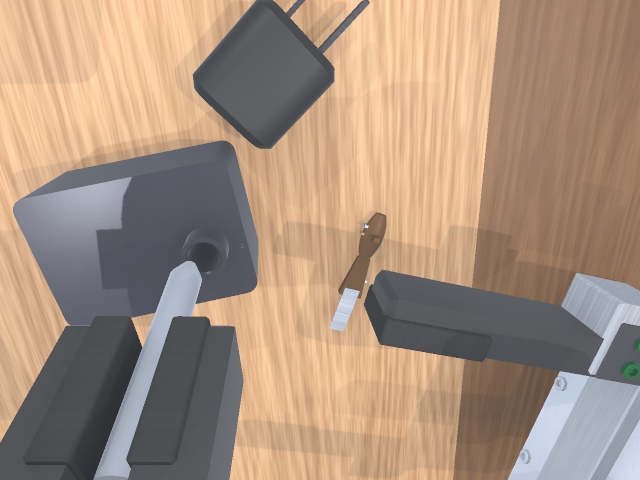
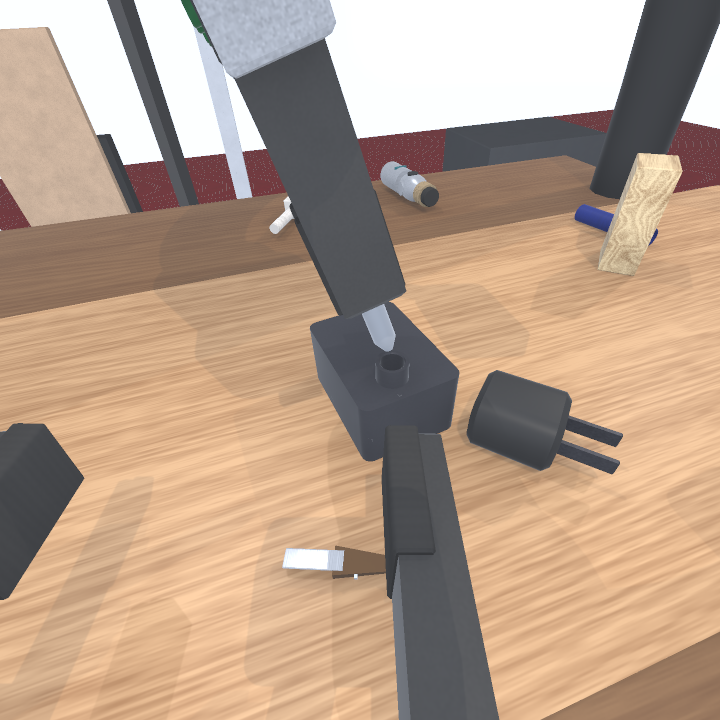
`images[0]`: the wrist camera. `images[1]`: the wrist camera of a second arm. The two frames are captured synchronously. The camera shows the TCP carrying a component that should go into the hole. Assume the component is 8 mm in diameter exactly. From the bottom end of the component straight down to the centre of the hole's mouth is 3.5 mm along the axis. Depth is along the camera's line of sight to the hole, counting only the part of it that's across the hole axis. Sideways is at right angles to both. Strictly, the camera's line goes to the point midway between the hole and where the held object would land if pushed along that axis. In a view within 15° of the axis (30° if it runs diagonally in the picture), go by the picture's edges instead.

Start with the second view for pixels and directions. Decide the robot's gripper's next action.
Swing the component's tail end 17° to the right, pivoting on its tip. Move the component 1.3 mm to the right and 2.9 mm toward the viewer. Then slide it straight in.
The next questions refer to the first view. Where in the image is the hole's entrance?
(203, 258)
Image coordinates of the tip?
(190, 265)
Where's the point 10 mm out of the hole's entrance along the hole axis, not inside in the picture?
(198, 275)
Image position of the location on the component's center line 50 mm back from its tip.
(126, 459)
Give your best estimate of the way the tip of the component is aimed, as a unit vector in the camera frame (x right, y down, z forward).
[-0.01, -0.63, 0.78]
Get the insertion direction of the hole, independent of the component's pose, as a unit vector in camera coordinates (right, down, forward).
[-0.12, -0.39, 0.91]
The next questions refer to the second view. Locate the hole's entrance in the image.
(392, 361)
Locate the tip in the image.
(388, 348)
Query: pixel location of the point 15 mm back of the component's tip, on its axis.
(375, 314)
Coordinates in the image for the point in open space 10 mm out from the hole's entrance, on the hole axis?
(392, 339)
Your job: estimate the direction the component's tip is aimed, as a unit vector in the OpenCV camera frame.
[0.33, 0.73, 0.60]
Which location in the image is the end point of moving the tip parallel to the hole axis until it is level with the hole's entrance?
(388, 355)
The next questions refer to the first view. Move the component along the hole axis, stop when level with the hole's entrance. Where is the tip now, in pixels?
(192, 259)
